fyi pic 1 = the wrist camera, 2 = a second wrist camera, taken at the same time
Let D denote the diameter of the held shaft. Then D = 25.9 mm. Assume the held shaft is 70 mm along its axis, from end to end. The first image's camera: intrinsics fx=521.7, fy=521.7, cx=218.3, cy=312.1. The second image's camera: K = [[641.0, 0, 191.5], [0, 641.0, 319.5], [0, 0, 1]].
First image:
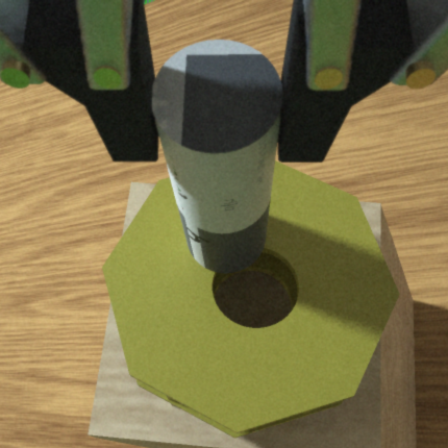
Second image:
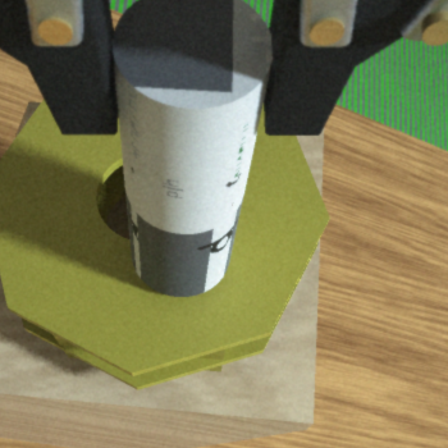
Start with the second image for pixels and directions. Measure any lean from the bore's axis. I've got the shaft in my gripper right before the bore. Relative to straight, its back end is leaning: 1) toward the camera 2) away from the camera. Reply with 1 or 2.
2
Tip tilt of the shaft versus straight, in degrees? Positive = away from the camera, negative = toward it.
-4°
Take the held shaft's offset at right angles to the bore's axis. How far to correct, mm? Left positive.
7.7 mm
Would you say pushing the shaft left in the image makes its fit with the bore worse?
No
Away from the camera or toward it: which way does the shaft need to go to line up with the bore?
away
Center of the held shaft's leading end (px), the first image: [226, 235]
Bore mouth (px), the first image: [255, 286]
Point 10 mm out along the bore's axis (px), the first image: [257, 274]
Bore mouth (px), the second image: [147, 195]
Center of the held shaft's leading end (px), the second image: [180, 252]
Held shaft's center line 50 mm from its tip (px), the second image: [188, 126]
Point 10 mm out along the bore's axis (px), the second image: [144, 176]
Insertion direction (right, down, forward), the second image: [0.00, 0.31, 0.95]
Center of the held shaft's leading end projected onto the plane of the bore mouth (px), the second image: [181, 254]
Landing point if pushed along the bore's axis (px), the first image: [226, 237]
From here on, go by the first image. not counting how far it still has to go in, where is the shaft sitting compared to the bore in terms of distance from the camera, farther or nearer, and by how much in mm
farther, 16.2 mm
